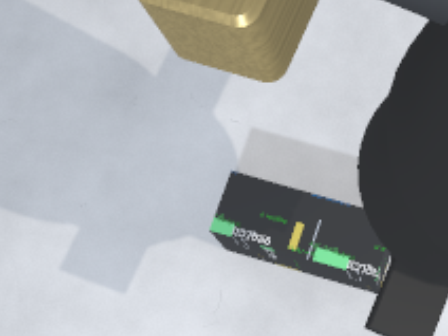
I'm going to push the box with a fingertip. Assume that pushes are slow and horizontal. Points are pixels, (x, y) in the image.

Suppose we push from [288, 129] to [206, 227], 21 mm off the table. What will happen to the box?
It slides, and turns counterclockwise by about 40° (seen from above).
